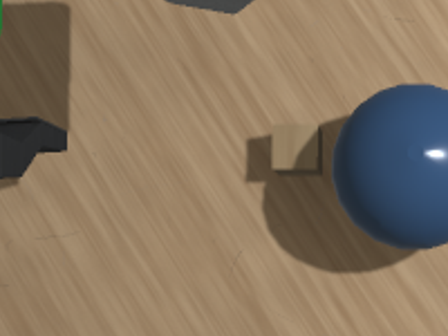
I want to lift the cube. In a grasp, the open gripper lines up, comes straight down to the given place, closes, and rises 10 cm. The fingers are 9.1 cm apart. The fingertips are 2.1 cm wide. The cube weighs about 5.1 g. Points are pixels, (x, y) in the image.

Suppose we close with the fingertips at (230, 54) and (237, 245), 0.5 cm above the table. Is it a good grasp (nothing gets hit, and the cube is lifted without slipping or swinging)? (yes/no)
no
